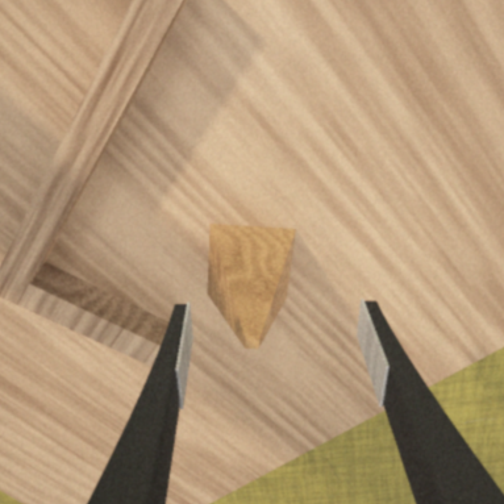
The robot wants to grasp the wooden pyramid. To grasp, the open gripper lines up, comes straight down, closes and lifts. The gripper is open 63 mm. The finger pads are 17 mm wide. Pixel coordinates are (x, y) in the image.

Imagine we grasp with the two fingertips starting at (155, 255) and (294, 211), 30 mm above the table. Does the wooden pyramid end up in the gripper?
No.
